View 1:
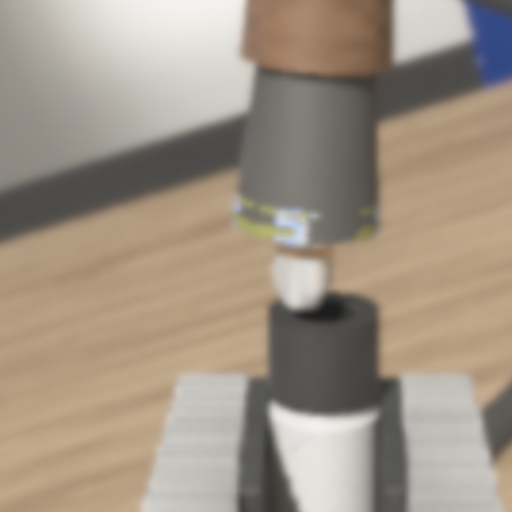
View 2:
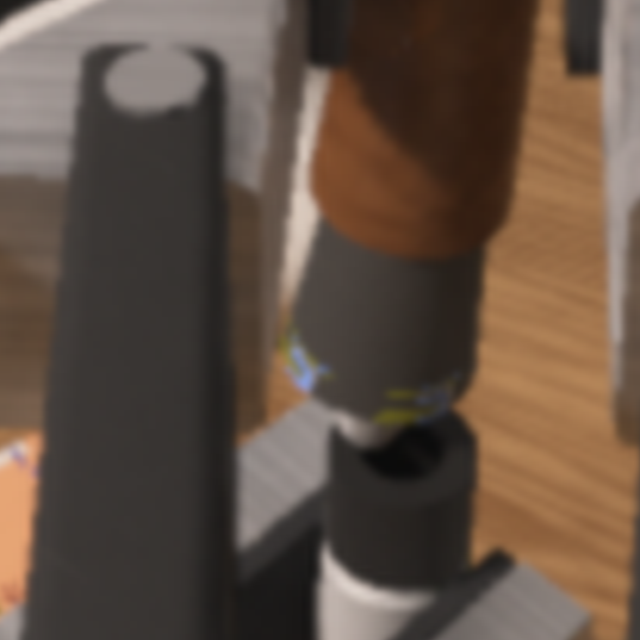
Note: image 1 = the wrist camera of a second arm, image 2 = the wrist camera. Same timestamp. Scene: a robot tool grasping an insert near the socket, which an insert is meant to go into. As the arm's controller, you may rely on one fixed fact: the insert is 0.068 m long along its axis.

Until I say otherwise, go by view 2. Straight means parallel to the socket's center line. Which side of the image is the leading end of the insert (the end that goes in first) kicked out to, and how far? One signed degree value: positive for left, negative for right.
5°

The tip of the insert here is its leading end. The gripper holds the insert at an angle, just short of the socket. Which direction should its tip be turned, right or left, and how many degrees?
Right, 5 degrees

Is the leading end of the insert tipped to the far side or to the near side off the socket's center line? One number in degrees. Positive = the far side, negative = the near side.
0
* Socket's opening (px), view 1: [323, 310]
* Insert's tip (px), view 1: [301, 303]
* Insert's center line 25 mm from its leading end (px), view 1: [318, 31]
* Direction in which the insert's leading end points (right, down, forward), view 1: [-0.07, 0.93, 0.36]
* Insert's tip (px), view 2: [366, 429]
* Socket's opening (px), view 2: [403, 448]
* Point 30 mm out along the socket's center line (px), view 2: [423, 114]
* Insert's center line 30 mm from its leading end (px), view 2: [426, 97]
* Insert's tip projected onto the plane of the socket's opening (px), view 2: [366, 443]
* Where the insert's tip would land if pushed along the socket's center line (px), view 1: [301, 316]
